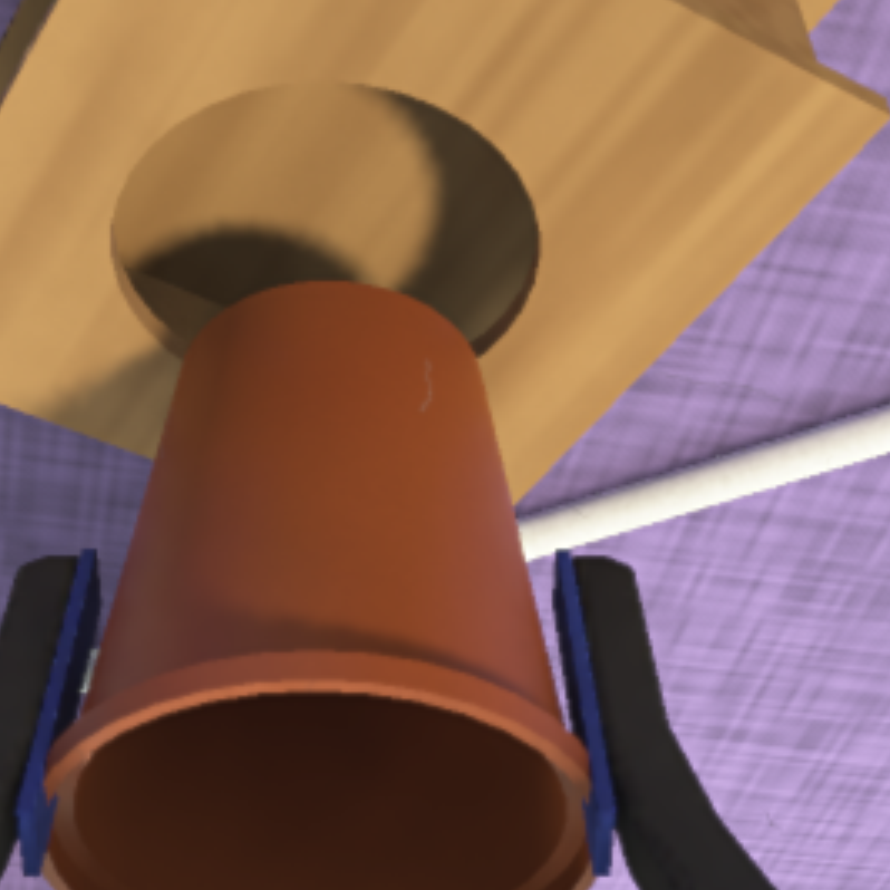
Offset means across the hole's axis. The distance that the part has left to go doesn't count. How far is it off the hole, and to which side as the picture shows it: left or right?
0.7 mm to the right

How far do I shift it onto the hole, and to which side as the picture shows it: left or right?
0.7 mm to the left

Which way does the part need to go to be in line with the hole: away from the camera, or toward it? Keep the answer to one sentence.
It needs to go toward the camera.
